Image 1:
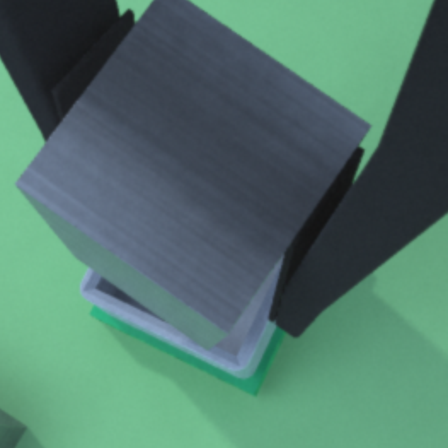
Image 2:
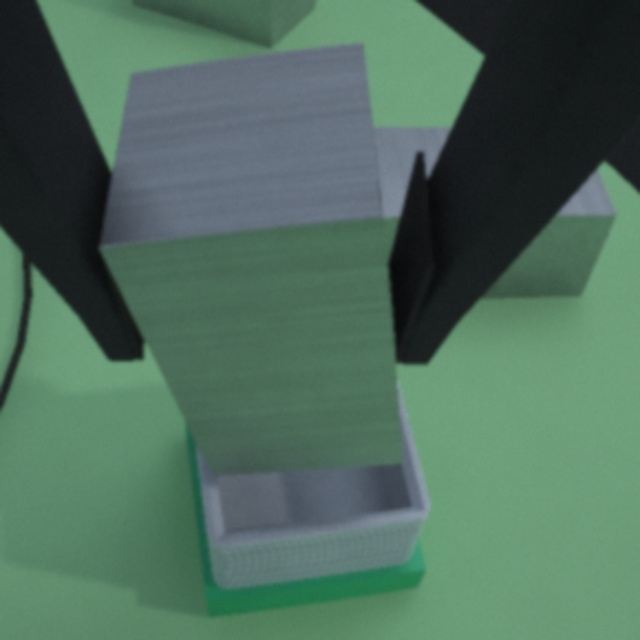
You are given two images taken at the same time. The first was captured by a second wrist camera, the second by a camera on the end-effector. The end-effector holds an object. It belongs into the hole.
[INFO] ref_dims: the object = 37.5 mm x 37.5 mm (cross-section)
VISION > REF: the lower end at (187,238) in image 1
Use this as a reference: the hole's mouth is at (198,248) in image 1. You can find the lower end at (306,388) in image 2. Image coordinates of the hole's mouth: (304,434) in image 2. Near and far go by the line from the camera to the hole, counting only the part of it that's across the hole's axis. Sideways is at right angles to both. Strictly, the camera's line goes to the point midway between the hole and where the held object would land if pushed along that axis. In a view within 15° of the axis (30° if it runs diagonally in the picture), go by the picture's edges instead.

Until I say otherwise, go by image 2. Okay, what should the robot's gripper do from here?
Swing the object's rear end 10° right and 2° farther from the camera, pivoting on its lower end. Turn it 9° counterclockwise, as seen from its rear end. Shift the object 1 mm closer to the camera. Then guide it straight in.
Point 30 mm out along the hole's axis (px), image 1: (181,216)
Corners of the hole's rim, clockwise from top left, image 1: (163,148), (305,209), (235,355), (93,287)
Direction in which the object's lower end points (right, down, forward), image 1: [-0.03, 0.13, 0.99]
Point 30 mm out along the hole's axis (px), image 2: (311,356)
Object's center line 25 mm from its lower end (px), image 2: (288,318)
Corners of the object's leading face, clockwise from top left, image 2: (220,322), (390,307), (403,463), (213,476)
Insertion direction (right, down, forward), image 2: [0.00, 0.55, 0.83]
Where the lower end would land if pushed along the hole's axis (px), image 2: (302,428)
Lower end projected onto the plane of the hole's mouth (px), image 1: (196,254)

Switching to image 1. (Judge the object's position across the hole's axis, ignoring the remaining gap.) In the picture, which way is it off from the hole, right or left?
left
